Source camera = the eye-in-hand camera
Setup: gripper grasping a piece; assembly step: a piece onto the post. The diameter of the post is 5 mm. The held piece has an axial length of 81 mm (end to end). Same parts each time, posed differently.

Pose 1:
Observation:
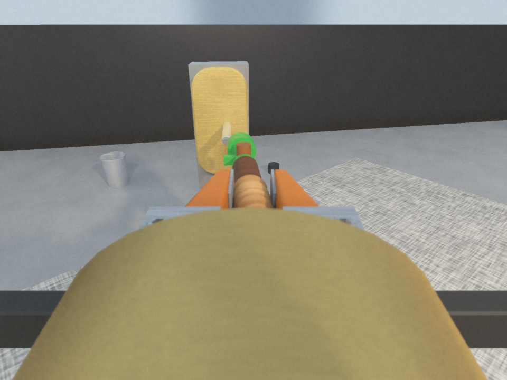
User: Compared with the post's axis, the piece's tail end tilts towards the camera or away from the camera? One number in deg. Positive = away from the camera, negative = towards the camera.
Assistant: -1.0

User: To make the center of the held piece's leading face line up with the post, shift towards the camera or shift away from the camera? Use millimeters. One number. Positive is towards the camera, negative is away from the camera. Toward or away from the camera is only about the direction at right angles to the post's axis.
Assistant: -0.3

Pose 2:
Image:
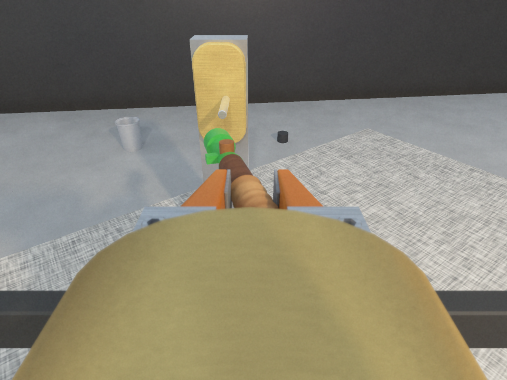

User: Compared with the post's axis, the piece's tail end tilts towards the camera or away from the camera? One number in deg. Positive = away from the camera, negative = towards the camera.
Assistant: -8.6

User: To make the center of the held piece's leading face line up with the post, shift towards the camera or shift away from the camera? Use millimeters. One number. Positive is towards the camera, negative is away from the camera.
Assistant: 2.8

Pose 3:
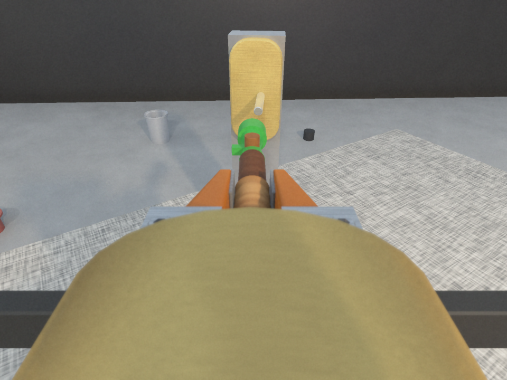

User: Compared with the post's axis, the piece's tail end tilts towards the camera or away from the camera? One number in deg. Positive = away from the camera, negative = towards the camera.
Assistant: -1.0

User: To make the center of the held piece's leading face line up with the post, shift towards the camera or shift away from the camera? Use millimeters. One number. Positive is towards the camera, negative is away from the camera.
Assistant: 0.3

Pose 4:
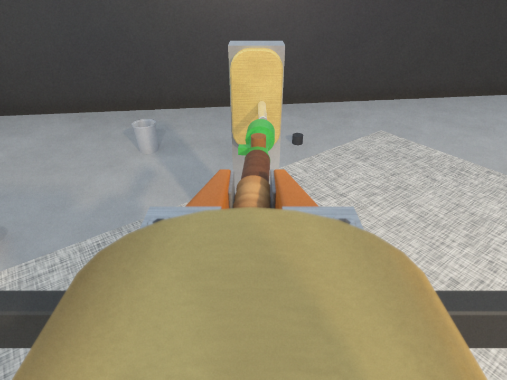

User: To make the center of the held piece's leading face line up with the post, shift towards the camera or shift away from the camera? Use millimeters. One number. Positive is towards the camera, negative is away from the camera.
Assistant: -4.5
